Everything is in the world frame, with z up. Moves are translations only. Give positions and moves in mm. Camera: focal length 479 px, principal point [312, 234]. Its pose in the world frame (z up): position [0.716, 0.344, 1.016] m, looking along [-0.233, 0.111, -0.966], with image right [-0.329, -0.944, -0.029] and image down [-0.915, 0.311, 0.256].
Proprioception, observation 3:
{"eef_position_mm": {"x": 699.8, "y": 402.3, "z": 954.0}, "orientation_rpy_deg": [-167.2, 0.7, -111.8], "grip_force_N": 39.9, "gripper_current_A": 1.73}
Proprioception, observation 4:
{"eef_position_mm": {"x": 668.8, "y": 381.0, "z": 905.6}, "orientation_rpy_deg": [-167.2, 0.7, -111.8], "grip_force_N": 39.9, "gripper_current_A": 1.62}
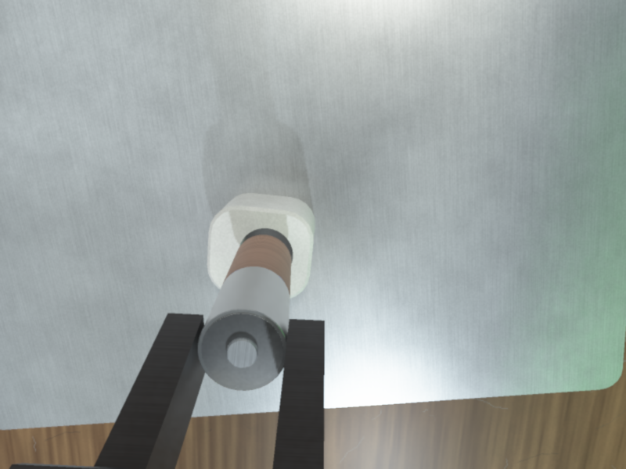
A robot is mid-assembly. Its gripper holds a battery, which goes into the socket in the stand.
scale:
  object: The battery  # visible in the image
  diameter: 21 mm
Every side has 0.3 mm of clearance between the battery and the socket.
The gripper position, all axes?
{"x": 668.8, "y": 381.0, "z": 905.6}

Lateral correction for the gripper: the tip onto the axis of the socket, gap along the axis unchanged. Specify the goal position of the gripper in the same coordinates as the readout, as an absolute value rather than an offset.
{"x": 668.9, "y": 381.1, "z": 905.6}

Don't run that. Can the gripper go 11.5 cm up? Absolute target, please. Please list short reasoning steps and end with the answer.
Now at {"x": 668.8, "y": 381.0, "z": 905.6}
Move by {"x": 0.0, "y": 0.0, "z": 115.0}
x: 668.8 + 0.0 = 668.8
y: 381.0 + 0.0 = 381.0
z: 905.6 + 115.0 = 1020.6
=> {"x": 668.8, "y": 381.0, "z": 1020.6}

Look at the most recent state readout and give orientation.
[-167.2, 0.7, -111.8]

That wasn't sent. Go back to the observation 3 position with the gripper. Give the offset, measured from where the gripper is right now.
{"x": 31.0, "y": 21.3, "z": 48.4}
